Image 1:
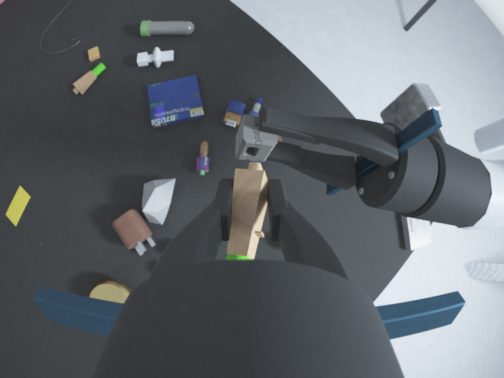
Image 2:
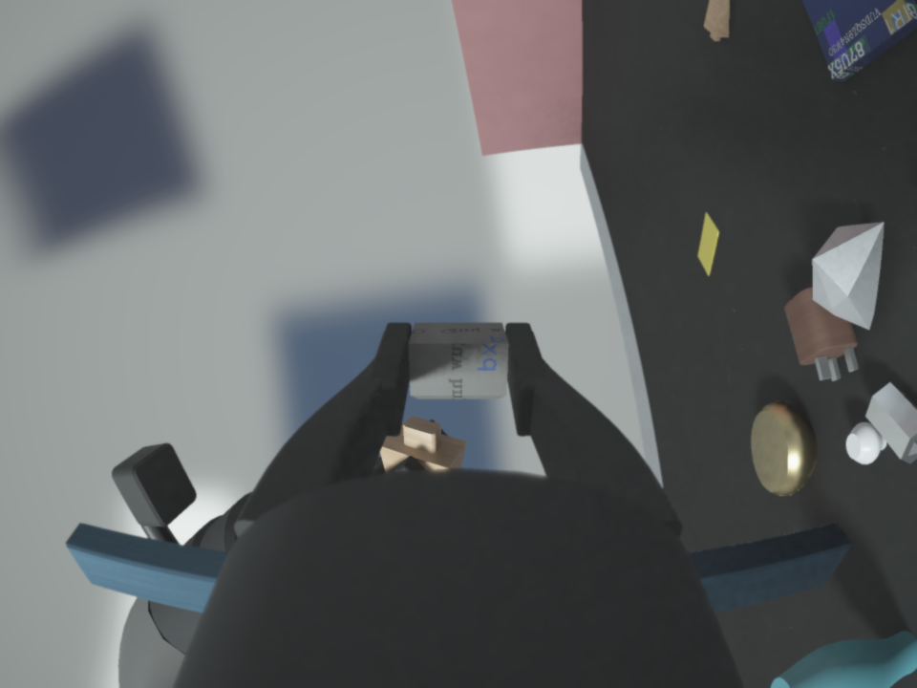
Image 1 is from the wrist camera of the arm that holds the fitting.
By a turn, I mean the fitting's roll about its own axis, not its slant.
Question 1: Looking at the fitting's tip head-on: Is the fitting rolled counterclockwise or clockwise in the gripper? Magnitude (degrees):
Clockwise, 11 degrees

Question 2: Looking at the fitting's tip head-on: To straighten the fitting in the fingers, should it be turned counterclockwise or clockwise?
Counterclockwise

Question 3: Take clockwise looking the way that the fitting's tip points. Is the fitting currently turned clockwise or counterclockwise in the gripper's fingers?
Counterclockwise

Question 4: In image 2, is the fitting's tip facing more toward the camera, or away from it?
Toward
